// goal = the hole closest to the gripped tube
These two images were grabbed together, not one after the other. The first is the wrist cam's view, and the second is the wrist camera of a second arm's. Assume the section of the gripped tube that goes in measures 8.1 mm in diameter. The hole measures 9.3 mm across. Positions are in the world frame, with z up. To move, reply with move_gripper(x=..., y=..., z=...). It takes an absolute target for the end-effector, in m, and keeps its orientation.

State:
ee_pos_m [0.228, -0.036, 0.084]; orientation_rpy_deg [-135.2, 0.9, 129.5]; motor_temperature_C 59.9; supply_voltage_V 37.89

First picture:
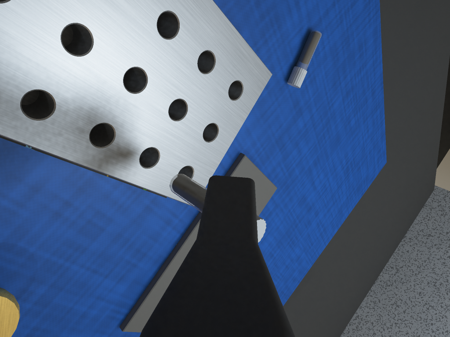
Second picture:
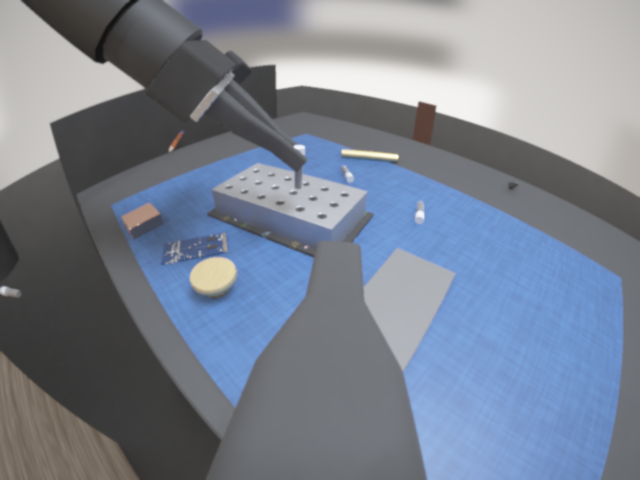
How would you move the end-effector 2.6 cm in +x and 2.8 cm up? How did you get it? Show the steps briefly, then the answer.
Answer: Now at [0.228, -0.036, 0.084]
Move by [0.026, 0.000, 0.028]
x: 0.228 + 0.026 = 0.254
y: -0.036 + 0.000 = -0.036
z: 0.084 + 0.028 = 0.112
=> move_gripper(x=0.254, y=-0.036, z=0.112)
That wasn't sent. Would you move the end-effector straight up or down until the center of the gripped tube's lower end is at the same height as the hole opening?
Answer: move_gripper(x=0.228, y=-0.036, z=0.061)
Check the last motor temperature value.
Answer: 59.9 C
